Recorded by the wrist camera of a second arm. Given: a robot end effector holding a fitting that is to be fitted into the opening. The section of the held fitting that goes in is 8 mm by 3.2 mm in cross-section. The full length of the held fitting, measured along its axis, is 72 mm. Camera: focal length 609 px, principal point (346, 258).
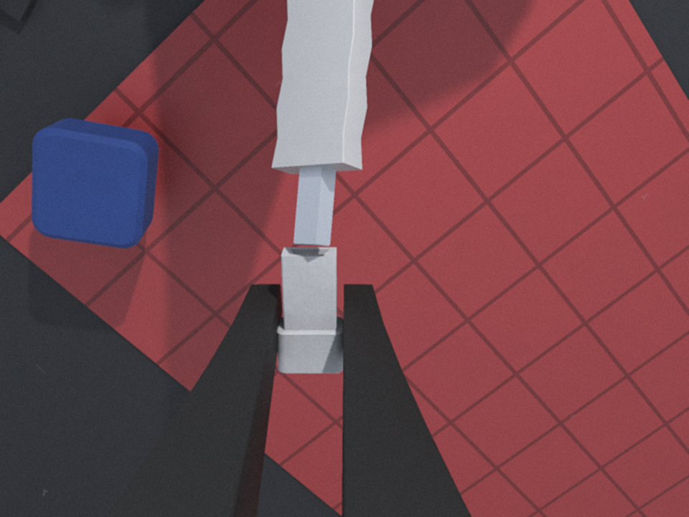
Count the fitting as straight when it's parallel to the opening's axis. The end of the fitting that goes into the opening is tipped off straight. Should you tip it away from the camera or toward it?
away

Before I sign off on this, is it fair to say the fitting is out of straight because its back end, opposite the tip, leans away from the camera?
Yes

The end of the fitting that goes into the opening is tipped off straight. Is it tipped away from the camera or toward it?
toward

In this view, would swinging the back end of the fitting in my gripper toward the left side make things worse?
No

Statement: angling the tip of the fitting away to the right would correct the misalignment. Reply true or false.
true

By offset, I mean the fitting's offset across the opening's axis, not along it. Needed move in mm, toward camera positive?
-3.7 mm

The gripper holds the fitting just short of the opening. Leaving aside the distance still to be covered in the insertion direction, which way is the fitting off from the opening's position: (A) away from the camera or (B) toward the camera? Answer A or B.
B
